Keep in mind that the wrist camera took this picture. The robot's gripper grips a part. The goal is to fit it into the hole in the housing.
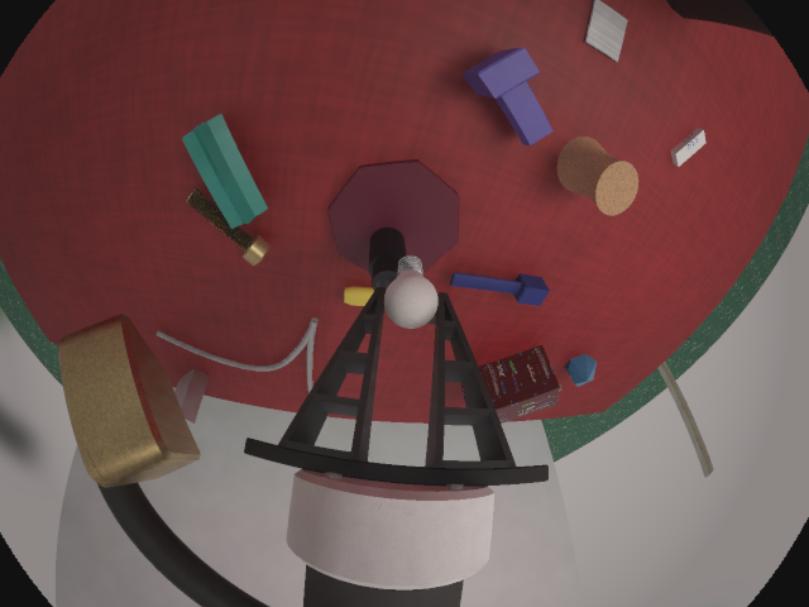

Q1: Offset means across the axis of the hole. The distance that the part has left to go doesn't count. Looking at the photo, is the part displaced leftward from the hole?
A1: No
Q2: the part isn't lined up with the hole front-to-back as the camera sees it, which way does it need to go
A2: back, away from the camera
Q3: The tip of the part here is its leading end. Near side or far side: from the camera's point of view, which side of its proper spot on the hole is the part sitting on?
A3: Near side
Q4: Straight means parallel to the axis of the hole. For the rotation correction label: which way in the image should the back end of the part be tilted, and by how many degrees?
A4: Right, 4°
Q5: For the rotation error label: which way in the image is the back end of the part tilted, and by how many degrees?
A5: Left, 4°
